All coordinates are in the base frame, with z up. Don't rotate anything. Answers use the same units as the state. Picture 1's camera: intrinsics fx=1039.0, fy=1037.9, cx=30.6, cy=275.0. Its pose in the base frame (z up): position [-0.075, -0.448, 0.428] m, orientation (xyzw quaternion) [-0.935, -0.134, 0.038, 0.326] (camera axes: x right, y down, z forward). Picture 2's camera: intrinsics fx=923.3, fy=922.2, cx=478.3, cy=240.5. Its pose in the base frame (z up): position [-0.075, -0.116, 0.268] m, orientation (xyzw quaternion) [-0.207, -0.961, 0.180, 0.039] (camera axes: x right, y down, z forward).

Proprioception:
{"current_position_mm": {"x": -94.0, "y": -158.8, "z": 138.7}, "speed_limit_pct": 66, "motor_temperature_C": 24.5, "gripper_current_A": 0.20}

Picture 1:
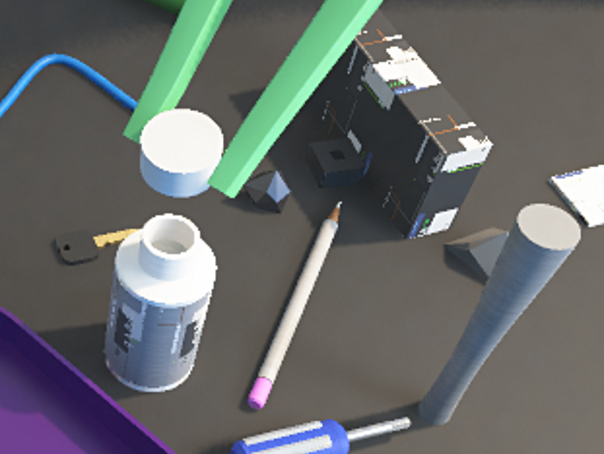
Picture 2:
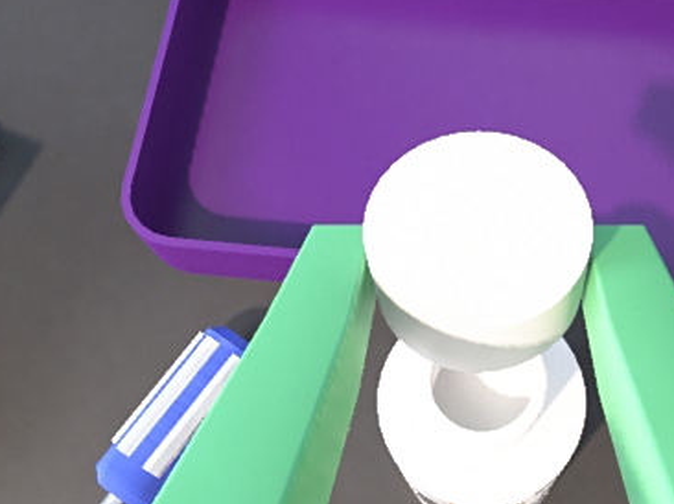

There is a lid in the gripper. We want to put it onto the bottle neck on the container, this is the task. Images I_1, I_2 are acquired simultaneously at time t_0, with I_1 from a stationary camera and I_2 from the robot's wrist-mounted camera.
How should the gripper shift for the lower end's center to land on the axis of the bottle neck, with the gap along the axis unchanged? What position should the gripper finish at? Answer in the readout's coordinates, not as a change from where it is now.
{"x": -92.5, "y": -154.1, "z": 138.7}

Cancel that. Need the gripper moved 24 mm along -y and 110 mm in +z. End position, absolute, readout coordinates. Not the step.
{"x": -94.0, "y": -182.8, "z": 248.7}
